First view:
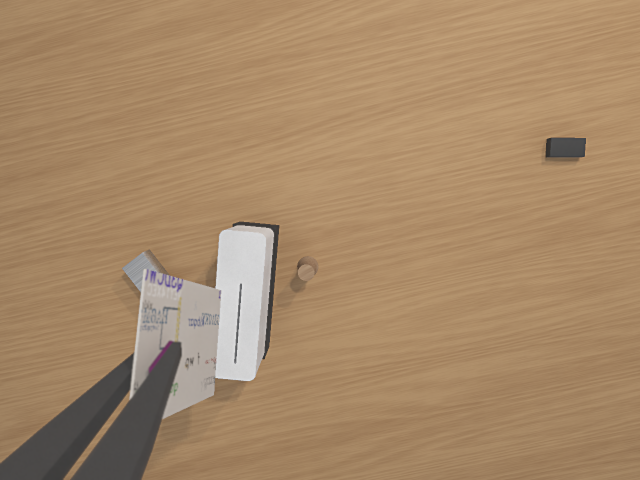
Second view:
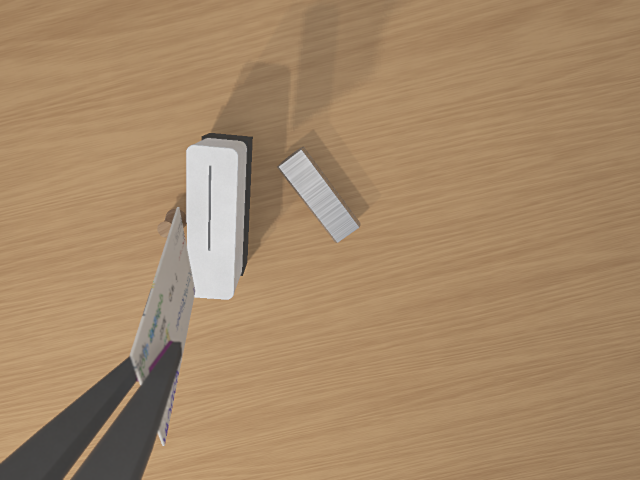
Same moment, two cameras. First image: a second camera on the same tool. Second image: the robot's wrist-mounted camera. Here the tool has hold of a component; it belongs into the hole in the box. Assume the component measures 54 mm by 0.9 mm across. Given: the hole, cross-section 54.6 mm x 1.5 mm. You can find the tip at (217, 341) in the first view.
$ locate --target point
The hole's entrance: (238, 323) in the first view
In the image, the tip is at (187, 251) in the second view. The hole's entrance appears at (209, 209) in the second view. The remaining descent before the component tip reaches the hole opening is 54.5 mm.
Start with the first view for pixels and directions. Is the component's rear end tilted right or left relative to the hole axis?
Left

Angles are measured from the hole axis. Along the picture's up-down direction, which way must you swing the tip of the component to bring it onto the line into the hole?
Upward

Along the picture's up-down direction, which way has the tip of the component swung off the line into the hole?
Downward

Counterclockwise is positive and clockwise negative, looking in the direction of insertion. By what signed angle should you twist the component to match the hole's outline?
-5°

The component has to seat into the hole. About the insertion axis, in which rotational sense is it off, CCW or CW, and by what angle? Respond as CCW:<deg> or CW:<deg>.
CCW:5

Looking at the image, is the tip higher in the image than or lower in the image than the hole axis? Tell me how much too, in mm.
Higher, 7.4 mm

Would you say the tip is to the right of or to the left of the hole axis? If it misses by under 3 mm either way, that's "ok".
ok
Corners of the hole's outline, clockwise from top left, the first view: (239, 284), (242, 284), (236, 362), (233, 362)
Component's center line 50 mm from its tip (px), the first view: (179, 344)
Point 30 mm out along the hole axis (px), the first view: (227, 339)
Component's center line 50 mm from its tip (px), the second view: (168, 326)
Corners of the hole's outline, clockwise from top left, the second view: (208, 166), (211, 167), (210, 249), (207, 249)
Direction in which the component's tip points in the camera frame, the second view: [-0.09, -0.60, 0.80]
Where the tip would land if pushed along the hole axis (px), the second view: (209, 221)
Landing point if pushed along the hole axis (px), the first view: (238, 312)
